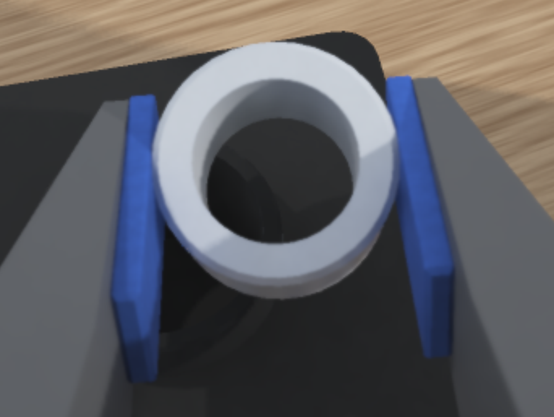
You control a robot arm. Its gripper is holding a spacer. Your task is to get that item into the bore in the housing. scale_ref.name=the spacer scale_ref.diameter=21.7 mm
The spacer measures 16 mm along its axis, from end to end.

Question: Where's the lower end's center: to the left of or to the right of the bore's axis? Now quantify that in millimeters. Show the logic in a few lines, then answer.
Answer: Lower end at (280, 189), bore at (154, 233)
Gap along the axis ≈ 5.8 mm
Pushed straight in, it lands at (281, 218)
Its miss has a component of 127.9 px to the right
Scale that way ≈ 9.76 px/mm
Offset = 127.9 / 9.76 = 13.1 mm
So: right, 13.1 mm

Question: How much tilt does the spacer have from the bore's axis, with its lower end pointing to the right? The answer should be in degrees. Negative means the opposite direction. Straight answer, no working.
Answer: 3

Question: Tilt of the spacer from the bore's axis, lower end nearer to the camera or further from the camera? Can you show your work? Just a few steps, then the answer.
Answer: Lower end at (280, 189)
10 mm back along its center line: (277, 172)
If it were straight, that would be at (277, 133)
The difference has a component of 33.9 px nearer to the camera
At about 9.15 px/mm, that's 33.9 / 9.15 = 3.7 mm
Its upper end leans asin(3.7 / 10) = 22° that way, so its lower end points further from the camera
So: further

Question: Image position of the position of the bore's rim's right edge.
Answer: (262, 218)

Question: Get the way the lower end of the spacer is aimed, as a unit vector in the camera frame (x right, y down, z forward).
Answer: [-0.03, 0.18, 0.98]

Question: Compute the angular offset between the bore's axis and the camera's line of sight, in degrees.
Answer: 30°

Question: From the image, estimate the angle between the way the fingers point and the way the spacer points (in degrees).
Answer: 47°

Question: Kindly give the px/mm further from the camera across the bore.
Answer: 8.5
